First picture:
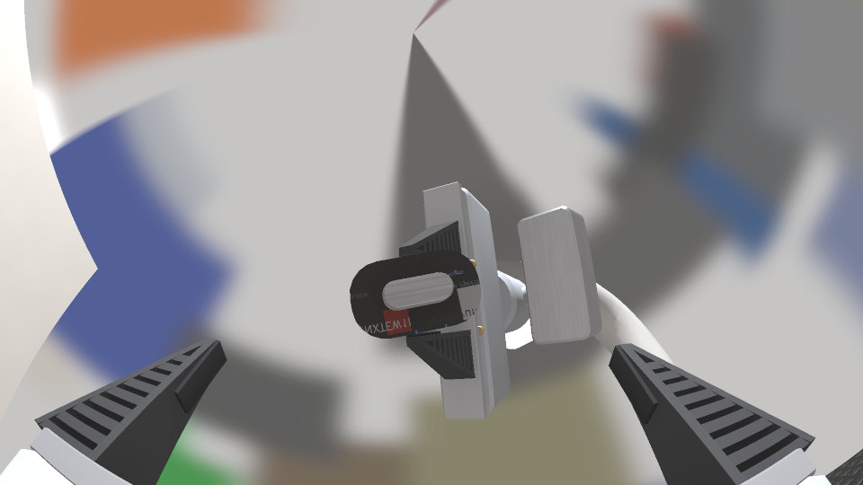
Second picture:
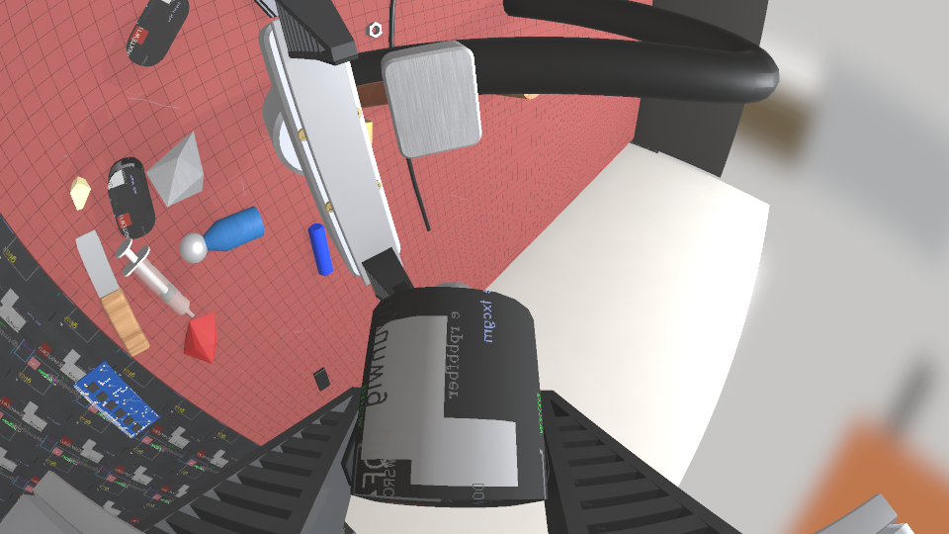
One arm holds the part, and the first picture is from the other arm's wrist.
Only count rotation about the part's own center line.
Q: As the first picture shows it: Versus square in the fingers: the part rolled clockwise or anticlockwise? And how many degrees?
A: anticlockwise, 7°

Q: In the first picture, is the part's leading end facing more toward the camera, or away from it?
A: toward

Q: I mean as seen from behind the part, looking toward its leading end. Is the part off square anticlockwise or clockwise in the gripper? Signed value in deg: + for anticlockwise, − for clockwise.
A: -7

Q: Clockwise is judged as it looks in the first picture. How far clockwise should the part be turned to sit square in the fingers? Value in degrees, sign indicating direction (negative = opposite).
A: +7
